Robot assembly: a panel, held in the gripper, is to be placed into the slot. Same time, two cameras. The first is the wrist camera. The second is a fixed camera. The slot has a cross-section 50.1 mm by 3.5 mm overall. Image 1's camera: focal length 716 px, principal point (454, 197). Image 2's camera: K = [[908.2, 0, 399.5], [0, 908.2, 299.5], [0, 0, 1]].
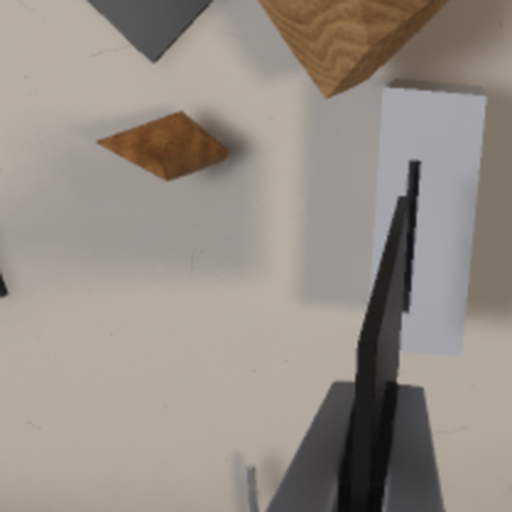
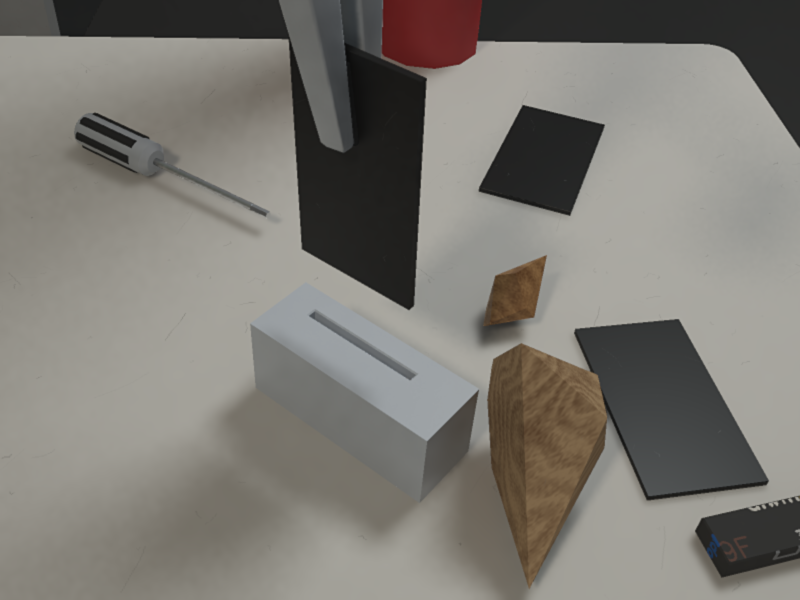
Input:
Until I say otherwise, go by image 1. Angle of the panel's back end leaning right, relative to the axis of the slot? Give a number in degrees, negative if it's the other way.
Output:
+1

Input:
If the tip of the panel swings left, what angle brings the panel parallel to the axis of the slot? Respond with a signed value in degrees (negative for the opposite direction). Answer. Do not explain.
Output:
-1

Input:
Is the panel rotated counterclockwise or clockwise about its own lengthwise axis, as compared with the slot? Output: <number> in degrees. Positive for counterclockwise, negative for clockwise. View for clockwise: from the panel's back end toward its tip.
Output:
+1

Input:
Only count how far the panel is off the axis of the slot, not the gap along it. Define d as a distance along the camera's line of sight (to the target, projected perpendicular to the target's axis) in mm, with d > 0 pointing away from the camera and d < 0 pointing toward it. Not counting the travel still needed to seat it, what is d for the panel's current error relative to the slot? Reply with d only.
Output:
3.3

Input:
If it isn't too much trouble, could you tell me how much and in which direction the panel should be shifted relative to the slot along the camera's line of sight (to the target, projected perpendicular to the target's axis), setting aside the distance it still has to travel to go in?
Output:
3.3 mm toward the camera

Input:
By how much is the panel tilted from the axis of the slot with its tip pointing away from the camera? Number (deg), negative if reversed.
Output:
-1

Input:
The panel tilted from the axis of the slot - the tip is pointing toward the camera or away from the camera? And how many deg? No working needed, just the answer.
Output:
Toward, 1 degree
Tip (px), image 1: (398, 283)
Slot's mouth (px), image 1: (409, 239)
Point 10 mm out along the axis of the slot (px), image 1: (406, 248)
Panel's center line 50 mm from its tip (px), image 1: (382, 371)
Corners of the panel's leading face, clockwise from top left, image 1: (398, 195), (409, 196), (398, 366), (388, 366)
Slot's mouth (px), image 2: (360, 343)
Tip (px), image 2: (356, 277)
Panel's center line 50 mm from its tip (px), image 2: (355, 161)
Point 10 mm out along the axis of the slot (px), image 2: (361, 325)
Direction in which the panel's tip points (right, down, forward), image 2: [-0.03, 0.71, 0.70]
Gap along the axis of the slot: 31.7 mm
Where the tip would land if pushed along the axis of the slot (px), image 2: (354, 339)
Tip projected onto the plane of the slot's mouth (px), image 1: (407, 249)
